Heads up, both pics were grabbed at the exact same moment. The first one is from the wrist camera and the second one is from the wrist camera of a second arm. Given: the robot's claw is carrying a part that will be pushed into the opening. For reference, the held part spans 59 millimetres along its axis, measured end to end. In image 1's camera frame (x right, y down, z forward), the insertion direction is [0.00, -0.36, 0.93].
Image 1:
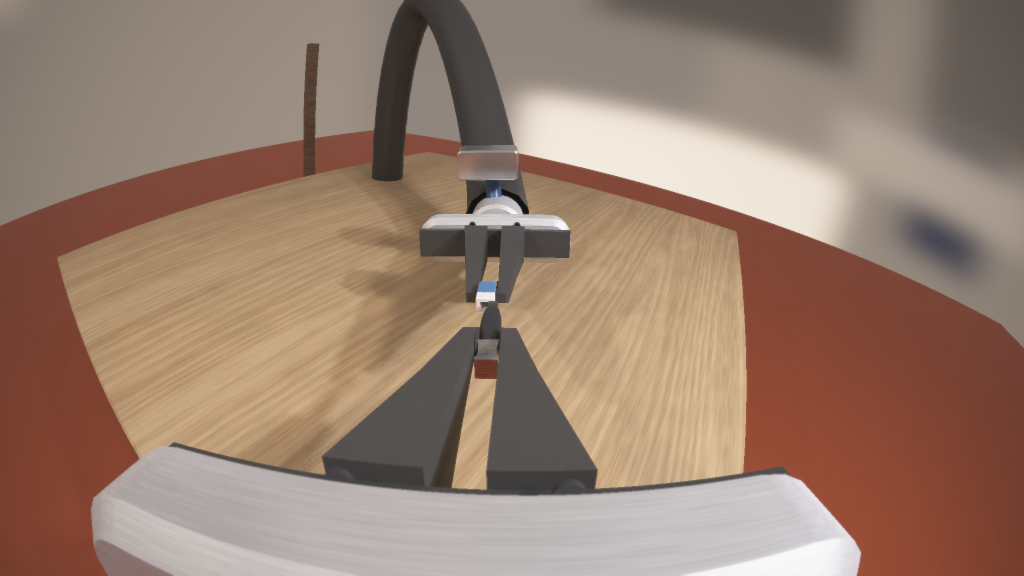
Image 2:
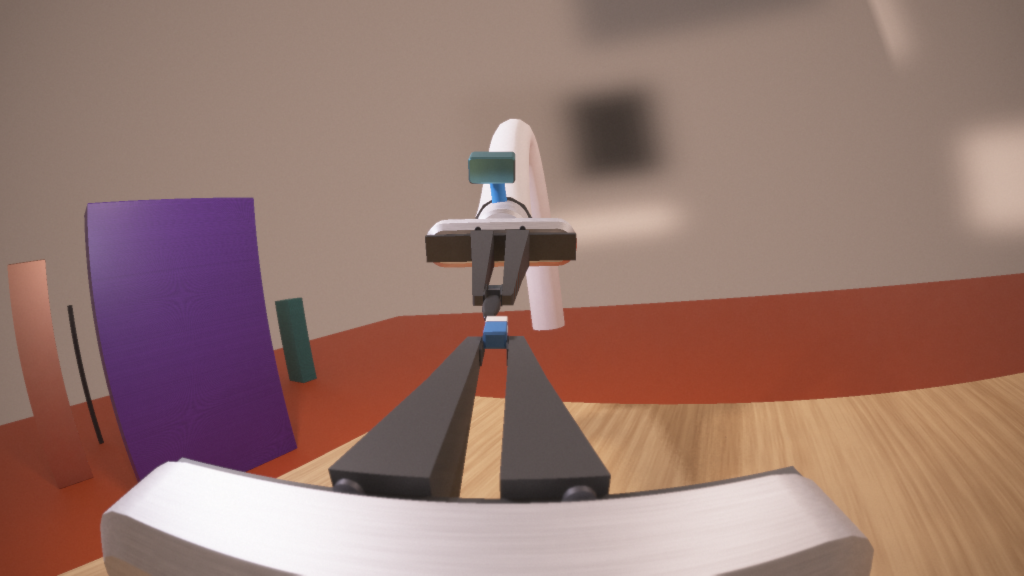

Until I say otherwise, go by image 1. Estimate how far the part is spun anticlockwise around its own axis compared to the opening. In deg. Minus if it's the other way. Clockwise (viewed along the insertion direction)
0
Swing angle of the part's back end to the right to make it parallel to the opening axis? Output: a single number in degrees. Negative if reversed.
0
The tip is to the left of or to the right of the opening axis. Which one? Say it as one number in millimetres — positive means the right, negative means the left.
4
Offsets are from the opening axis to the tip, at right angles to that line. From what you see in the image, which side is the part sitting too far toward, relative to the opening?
The right
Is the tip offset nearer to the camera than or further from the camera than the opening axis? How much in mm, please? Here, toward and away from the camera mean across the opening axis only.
nearer, 2 mm
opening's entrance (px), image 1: (485, 305)
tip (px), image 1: (493, 302)
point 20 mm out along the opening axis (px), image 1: (482, 323)
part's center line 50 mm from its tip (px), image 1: (487, 355)
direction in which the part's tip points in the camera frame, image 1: [0.00, -0.36, 0.93]
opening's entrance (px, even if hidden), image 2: (497, 323)
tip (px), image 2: (488, 319)
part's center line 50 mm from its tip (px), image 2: (494, 295)
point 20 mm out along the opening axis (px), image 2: (499, 312)
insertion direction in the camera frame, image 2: [-0.01, 0.19, -0.98]
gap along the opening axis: 1 mm
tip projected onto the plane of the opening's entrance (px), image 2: (488, 319)
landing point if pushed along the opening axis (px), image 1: (493, 301)
